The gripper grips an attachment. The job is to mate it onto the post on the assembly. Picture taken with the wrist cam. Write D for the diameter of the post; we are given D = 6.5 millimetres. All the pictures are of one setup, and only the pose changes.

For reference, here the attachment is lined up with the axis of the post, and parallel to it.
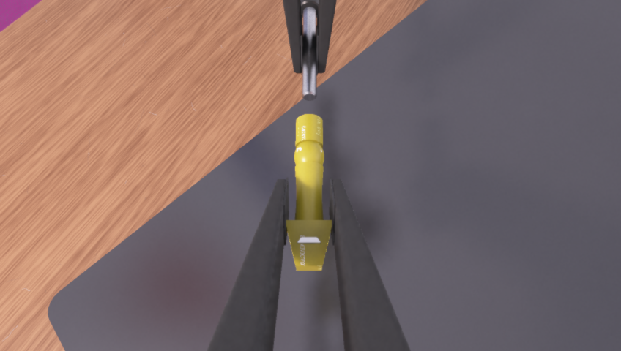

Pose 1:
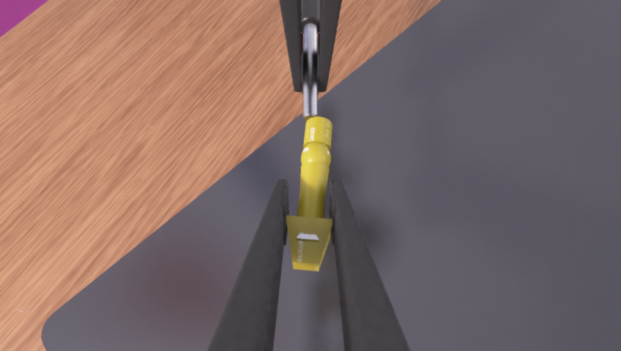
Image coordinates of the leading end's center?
[319, 124]
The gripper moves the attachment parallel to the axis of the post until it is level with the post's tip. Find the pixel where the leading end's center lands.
[319, 122]

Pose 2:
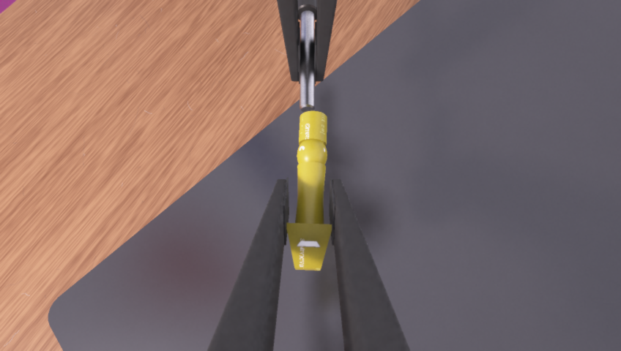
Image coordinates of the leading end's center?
[313, 117]
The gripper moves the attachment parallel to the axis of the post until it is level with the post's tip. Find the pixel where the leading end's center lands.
[313, 107]

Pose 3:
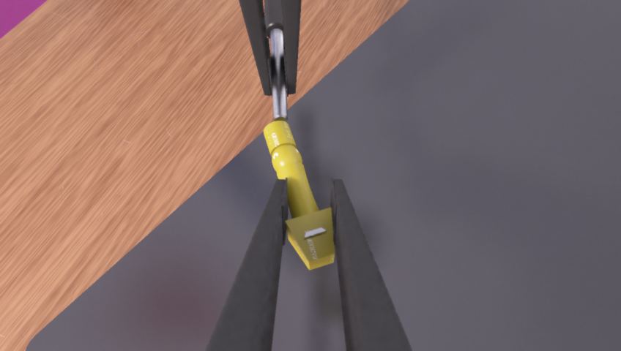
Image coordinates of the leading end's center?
[276, 129]
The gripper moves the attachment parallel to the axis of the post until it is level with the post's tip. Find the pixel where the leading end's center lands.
[275, 122]

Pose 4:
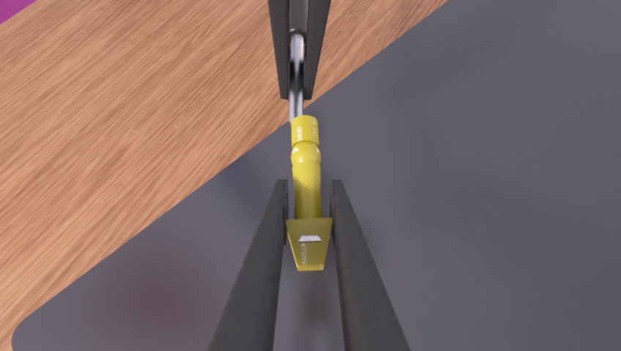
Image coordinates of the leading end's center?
[304, 122]
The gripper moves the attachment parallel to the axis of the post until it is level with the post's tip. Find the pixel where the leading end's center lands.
[304, 120]
